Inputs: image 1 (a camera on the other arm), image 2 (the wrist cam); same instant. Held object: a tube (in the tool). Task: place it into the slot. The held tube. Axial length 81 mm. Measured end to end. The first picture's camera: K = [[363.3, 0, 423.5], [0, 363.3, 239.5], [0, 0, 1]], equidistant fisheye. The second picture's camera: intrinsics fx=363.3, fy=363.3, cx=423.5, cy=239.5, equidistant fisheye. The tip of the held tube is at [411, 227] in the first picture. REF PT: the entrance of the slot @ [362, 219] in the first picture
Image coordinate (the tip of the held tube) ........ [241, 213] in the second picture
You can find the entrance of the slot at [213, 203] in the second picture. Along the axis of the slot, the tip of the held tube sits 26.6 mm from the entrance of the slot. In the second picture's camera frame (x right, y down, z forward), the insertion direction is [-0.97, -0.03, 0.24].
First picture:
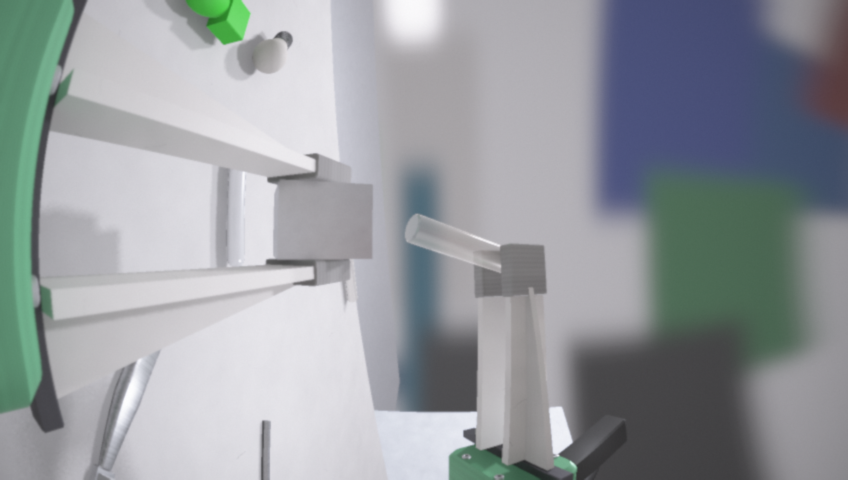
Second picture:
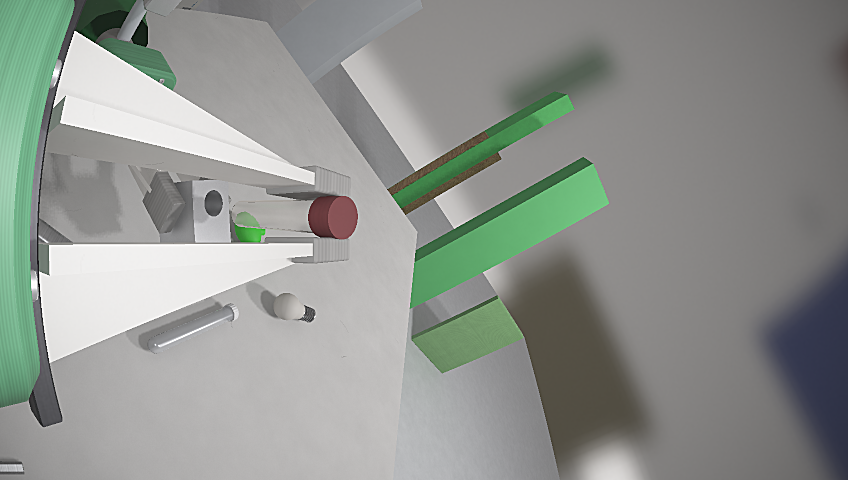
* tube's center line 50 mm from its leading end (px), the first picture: [490, 255]
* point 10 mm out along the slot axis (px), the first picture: [383, 219]
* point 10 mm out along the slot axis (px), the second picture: [224, 202]
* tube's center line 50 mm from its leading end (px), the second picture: [295, 215]
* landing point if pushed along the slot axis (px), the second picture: [210, 214]
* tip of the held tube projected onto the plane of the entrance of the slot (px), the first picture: [358, 226]

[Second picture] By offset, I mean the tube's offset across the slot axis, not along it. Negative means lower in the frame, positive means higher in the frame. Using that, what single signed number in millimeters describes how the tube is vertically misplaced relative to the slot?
-6 mm

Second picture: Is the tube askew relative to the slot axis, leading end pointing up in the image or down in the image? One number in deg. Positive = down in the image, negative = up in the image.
-1

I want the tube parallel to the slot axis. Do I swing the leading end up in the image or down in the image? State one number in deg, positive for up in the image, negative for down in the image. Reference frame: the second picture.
-1

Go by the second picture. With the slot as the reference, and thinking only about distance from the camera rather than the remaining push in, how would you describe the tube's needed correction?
Further from the camera

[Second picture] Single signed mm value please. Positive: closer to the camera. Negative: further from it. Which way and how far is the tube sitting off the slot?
3

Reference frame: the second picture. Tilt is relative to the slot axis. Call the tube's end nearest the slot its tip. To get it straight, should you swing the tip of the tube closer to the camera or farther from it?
closer

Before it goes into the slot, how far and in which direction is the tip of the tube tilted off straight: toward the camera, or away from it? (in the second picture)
17° away from the camera
